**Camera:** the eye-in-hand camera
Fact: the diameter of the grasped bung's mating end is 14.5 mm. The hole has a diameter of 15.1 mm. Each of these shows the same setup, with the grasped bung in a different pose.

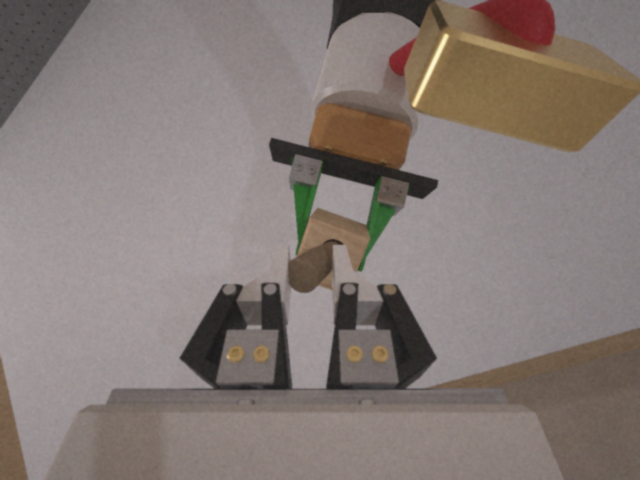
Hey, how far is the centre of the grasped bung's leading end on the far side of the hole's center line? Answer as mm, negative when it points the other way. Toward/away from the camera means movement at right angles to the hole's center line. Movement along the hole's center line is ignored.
-2.8
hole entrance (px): [333, 252]
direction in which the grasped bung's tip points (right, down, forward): [0.39, -0.22, 0.89]

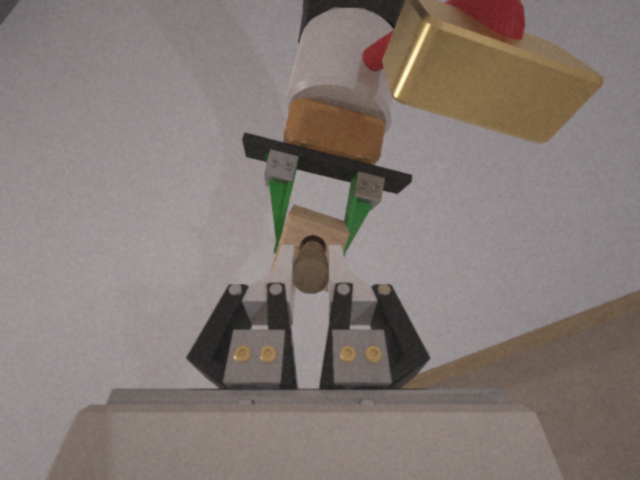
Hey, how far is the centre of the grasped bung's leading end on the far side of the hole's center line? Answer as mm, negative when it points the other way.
0.0
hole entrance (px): [312, 248]
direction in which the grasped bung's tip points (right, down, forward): [0.00, -0.24, 0.97]

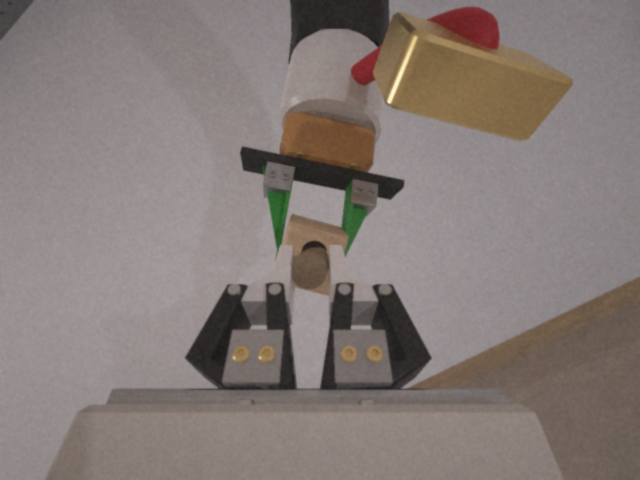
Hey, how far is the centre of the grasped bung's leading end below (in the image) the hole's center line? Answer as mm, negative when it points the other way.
-0.2
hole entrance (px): [314, 253]
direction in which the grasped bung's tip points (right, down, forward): [0.10, -0.07, 0.99]

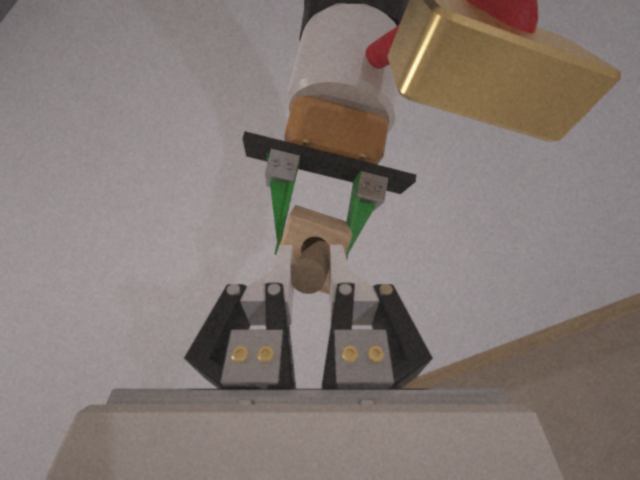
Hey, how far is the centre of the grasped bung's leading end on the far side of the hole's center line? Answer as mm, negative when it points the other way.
0.2
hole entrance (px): [314, 250]
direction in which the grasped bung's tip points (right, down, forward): [0.17, -0.24, 0.96]

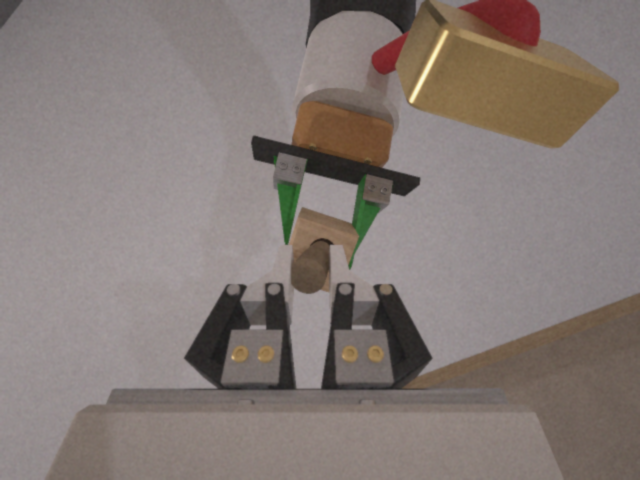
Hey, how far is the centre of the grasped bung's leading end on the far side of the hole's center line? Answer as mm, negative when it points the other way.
-1.7
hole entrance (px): [322, 251]
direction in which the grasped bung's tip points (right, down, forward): [0.16, -0.23, 0.96]

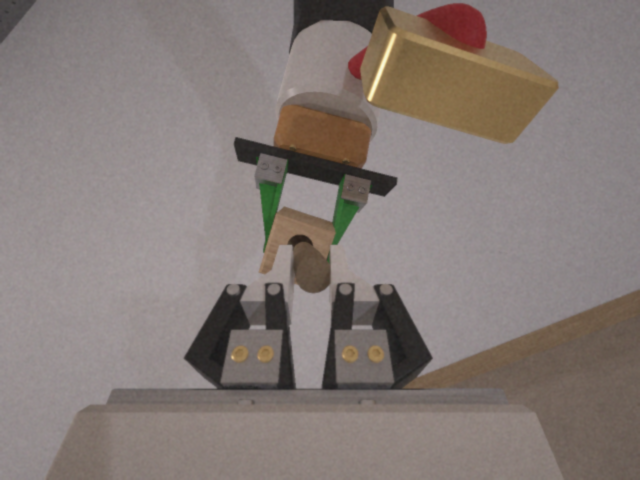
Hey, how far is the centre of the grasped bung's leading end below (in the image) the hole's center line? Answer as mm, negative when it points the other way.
-0.2
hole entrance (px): [300, 247]
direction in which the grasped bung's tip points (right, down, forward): [-0.18, -0.21, 0.96]
